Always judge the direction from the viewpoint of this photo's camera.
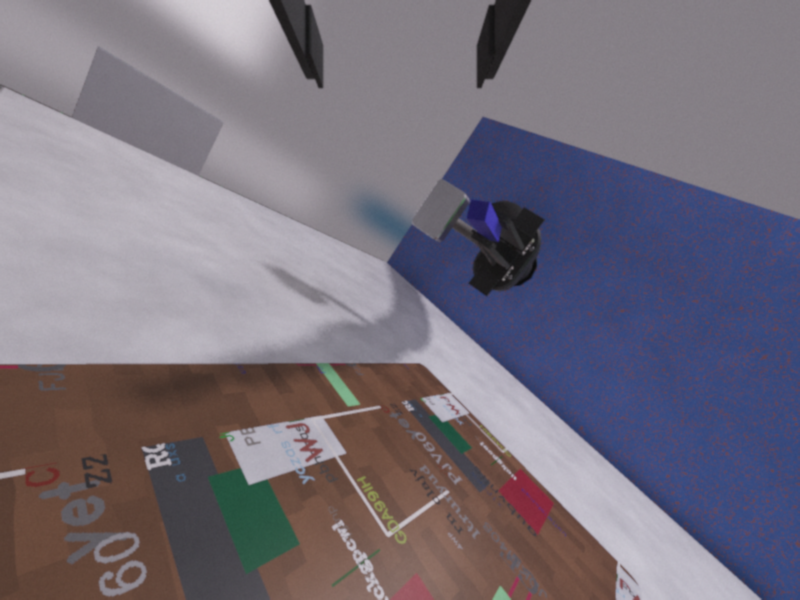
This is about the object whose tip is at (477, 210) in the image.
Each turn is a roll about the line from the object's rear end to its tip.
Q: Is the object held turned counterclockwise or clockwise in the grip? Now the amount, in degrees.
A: counterclockwise, 23°
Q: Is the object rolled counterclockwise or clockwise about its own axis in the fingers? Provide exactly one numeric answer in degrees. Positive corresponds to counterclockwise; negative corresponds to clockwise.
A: +23
